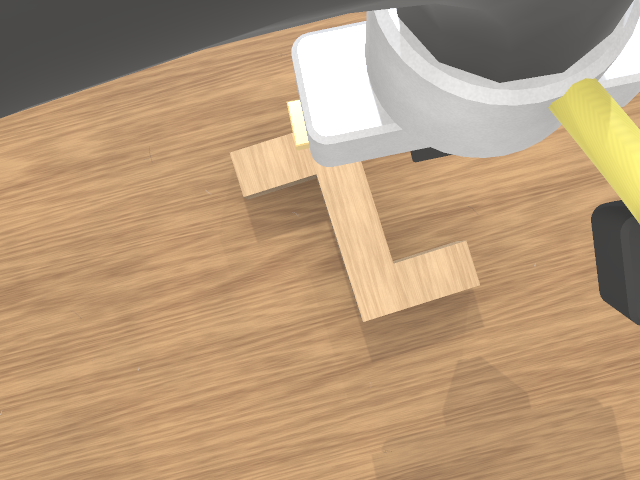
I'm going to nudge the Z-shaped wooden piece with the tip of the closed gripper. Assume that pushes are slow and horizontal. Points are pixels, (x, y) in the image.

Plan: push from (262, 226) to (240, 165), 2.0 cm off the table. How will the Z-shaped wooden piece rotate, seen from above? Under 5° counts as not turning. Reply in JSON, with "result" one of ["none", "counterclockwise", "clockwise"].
{"result": "clockwise"}
